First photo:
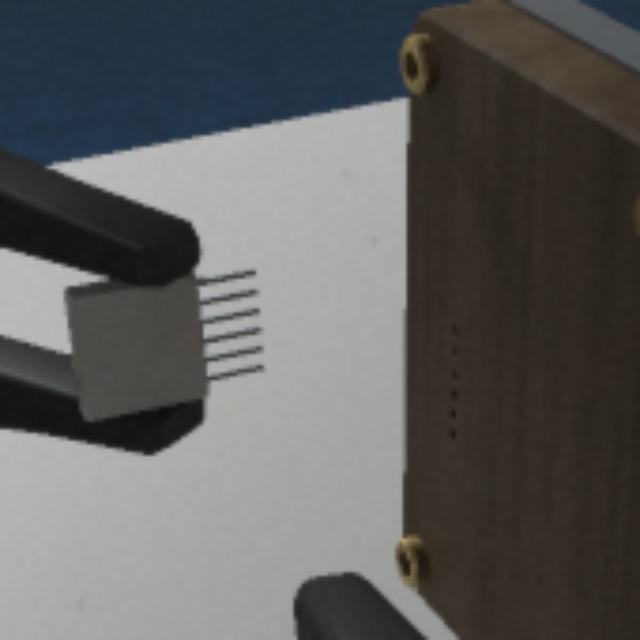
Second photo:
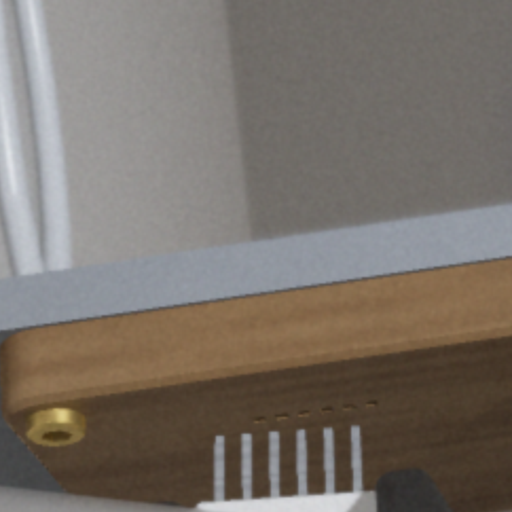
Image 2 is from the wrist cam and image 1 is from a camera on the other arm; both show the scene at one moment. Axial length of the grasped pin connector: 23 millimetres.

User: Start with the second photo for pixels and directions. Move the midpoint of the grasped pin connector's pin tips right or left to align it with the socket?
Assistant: right
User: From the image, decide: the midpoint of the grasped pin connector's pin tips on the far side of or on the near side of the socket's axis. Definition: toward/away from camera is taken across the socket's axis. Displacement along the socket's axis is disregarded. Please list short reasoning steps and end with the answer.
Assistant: The second photo: tip at (287, 432), socket at (315, 411)
The first photo: tip at (259, 319), socket at (453, 384)
Let g be the gap along the axis, d the offset away from the second photo's camera, and s the offset to the right in the second photo
s ≈ -3.1 mm
In the second photo it looks 1.7 mm out along the axis: 0.93 g + 0.38 d = 1.7
In the first photo it looks 21.3 mm out along the axis: 0.92 g - 0.33 d - 0.22 s = 21.3
Solving: g = 12.8 mm, d = -26.8 mm
Answer: near side
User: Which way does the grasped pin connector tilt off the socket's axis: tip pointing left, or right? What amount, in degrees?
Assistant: 4° right
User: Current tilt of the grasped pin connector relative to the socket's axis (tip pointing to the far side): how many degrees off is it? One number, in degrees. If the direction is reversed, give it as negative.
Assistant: 6
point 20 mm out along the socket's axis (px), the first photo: (287, 417)
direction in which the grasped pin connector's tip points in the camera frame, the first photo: [0.97, -0.21, 0.13]
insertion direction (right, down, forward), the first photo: [0.94, -0.21, 0.26]
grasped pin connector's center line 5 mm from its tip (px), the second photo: (288, 481)
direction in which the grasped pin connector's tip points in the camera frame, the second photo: [-0.06, -0.90, 0.44]
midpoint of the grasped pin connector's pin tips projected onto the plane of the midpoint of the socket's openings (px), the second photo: (274, 309)
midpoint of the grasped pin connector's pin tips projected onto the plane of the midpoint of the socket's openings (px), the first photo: (356, 301)
